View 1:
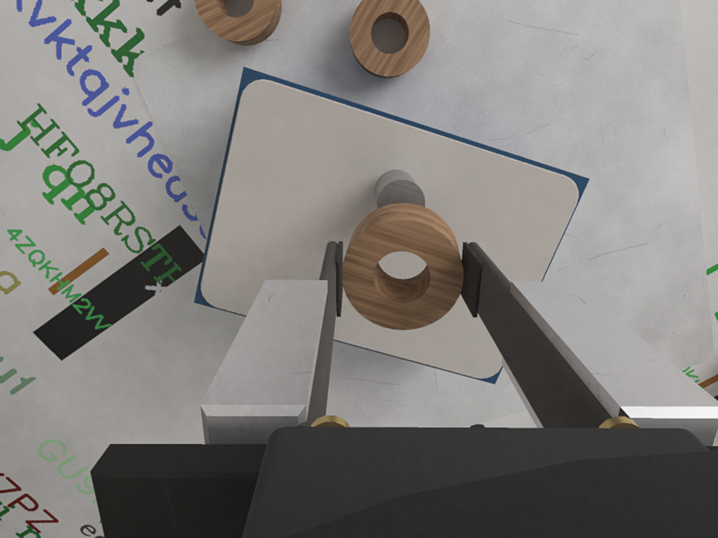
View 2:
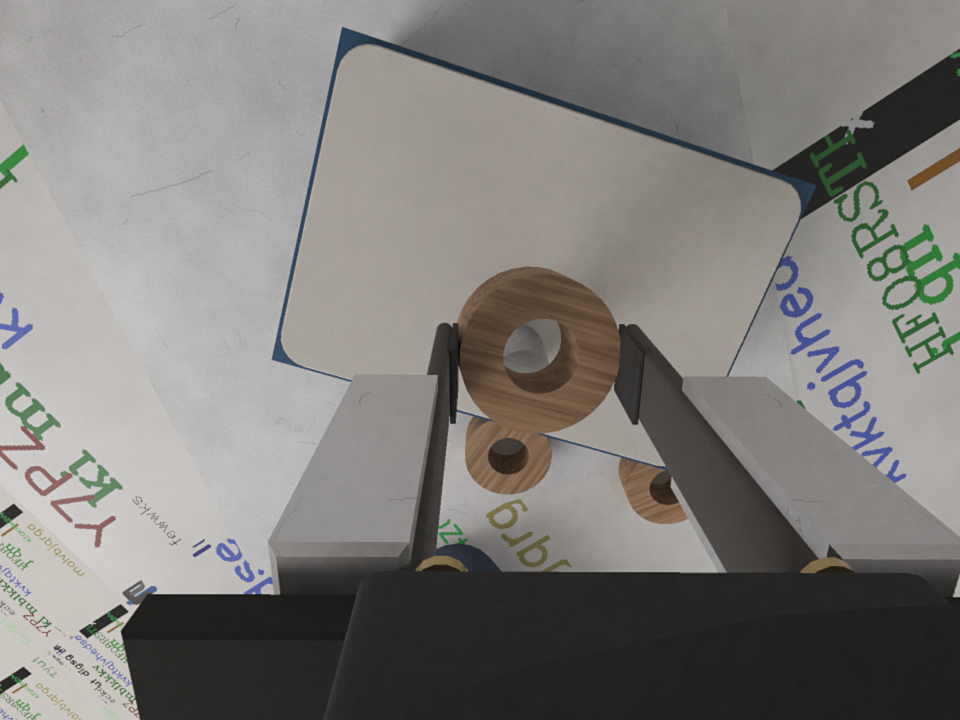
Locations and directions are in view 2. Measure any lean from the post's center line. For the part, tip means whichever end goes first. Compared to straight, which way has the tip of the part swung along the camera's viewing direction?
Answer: Away from the camera

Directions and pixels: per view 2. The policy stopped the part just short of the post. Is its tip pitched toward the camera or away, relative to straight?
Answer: Its tip is pitched away from the camera.

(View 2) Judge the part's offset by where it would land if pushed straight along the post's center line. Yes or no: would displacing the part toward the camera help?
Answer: No

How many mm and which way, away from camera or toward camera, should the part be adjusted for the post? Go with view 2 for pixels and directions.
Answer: 14.8 mm away from the camera.

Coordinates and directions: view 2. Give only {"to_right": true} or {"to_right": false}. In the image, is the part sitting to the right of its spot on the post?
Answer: {"to_right": true}

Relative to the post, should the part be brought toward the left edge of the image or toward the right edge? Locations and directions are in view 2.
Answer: It should be brought toward the left edge.

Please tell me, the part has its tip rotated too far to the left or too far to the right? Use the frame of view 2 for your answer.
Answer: Too far to the left.

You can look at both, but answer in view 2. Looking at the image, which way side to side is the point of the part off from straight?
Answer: Left
